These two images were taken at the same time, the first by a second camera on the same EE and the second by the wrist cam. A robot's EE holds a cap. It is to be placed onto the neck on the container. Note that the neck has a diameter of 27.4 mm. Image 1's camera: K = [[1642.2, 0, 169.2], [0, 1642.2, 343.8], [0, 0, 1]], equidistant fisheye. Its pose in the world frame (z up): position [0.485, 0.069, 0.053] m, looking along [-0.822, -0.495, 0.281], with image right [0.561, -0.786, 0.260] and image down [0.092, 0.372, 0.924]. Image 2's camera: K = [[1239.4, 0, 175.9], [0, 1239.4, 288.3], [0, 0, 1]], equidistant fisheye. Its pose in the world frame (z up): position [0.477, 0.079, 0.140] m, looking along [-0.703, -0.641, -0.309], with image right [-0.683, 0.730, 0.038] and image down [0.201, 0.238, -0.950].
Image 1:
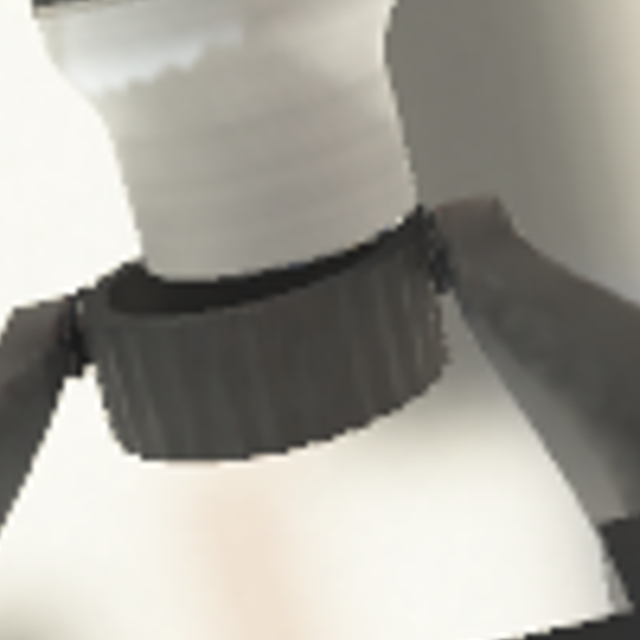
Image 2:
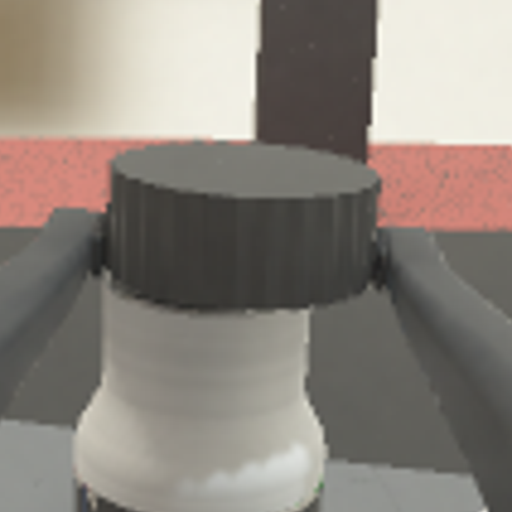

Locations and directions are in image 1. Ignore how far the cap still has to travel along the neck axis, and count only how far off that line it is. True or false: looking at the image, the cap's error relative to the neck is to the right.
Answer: False
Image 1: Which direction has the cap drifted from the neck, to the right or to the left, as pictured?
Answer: It has drifted to the left.
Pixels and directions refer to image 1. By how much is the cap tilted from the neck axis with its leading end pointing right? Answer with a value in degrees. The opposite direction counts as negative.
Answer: 0
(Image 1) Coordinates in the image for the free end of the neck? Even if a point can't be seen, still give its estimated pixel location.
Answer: [281, 234]
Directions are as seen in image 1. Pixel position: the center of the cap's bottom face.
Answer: [247, 260]
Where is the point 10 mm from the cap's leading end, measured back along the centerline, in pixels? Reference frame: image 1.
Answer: [271, 354]
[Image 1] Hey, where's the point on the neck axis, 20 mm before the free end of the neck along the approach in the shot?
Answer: [329, 420]
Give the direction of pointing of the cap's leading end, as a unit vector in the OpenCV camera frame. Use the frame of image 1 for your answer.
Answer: [-0.25, -0.92, -0.29]
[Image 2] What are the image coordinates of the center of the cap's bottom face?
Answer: [239, 269]
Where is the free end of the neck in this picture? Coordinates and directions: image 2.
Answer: [208, 278]
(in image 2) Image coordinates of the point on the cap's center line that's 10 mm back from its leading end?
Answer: [243, 194]
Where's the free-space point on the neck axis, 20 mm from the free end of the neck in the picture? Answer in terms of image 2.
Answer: [215, 129]
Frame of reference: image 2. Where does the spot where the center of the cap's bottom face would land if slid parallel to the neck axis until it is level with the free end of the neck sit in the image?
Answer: [238, 281]
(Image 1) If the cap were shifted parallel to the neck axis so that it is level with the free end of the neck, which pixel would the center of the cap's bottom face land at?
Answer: [242, 244]
